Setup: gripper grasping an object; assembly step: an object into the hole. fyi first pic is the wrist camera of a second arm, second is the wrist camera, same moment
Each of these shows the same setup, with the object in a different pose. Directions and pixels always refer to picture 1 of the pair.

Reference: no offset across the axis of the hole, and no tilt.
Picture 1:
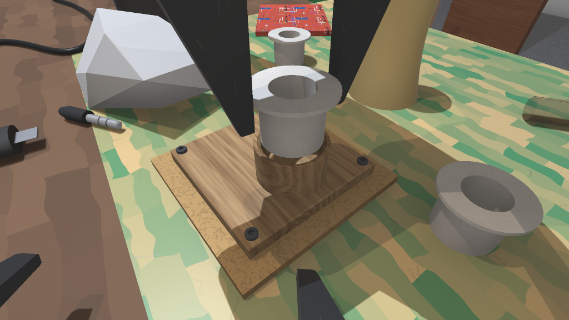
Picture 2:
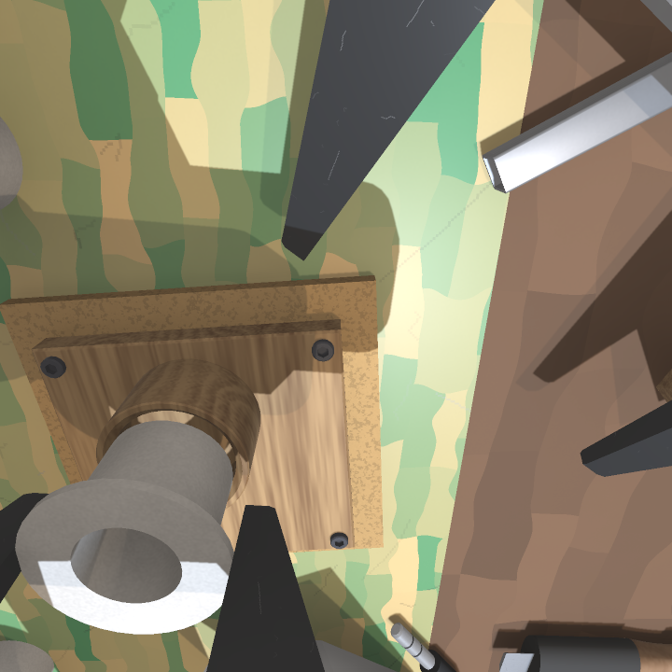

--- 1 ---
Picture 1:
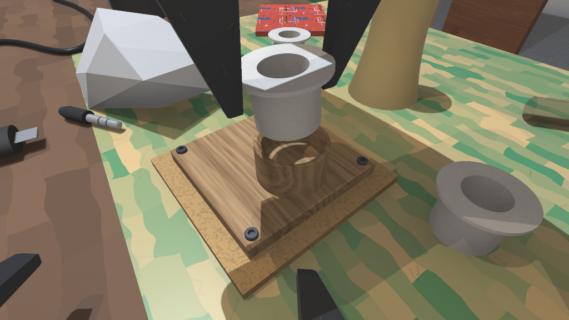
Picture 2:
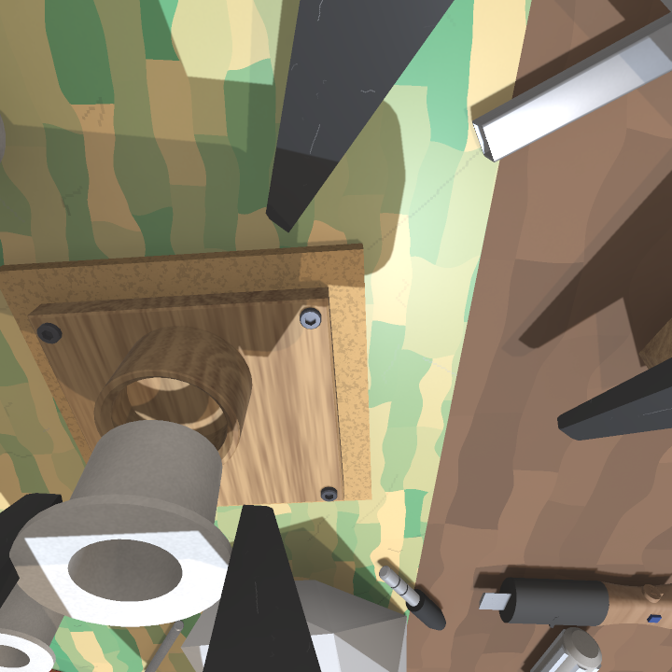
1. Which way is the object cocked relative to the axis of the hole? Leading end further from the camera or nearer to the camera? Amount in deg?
further, 2°
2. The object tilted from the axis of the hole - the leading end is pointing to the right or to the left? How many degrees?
right, 5°
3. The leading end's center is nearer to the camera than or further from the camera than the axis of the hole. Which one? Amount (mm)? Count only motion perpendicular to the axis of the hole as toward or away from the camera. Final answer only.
further, 0.9 mm
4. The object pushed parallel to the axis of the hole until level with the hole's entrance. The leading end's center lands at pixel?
(287, 138)
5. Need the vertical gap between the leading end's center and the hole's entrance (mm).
11.9 mm

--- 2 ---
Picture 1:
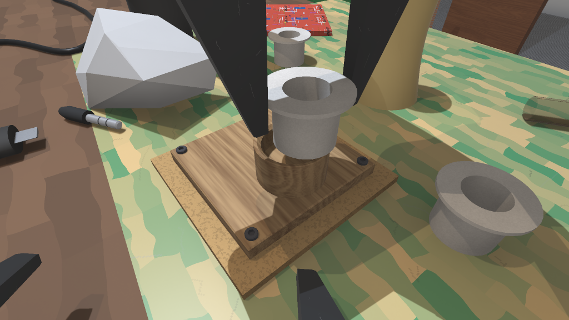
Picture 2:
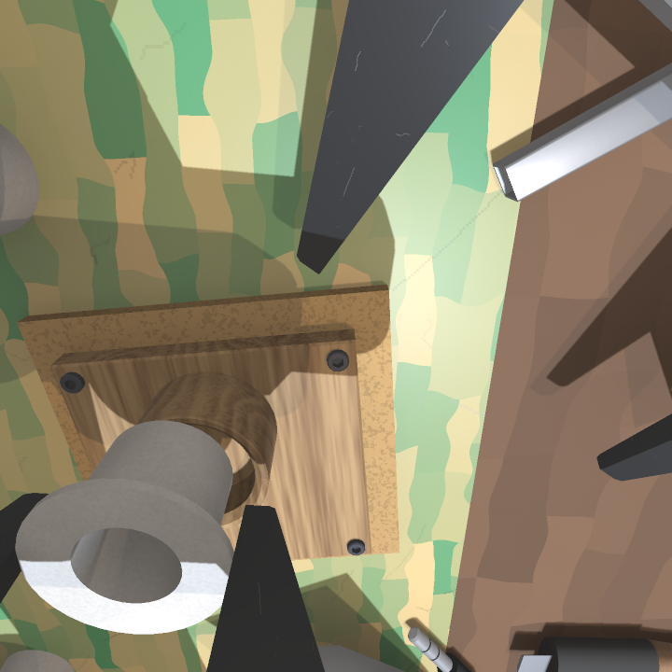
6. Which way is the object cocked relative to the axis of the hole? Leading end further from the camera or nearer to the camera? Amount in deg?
0°
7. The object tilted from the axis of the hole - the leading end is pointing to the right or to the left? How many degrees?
0°
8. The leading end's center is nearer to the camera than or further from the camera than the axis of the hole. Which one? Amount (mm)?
nearer, 0.3 mm
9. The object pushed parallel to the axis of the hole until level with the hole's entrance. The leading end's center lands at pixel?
(304, 140)
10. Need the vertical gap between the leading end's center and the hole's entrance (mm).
1.7 mm

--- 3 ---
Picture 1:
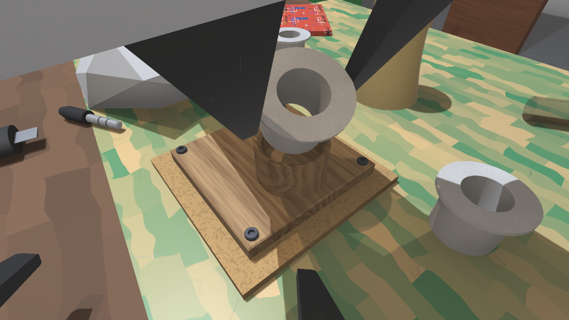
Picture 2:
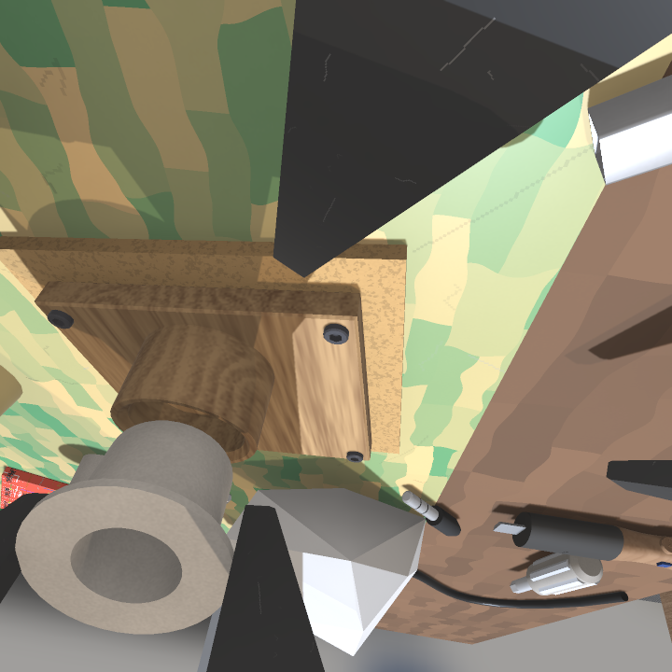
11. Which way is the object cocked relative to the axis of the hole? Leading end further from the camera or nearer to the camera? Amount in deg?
further, 28°
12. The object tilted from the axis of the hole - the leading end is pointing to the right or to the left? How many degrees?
left, 9°
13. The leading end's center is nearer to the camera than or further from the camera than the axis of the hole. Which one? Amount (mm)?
further, 0.1 mm
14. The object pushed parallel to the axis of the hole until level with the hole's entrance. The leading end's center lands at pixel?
(292, 139)
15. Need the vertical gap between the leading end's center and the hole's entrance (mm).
10.2 mm
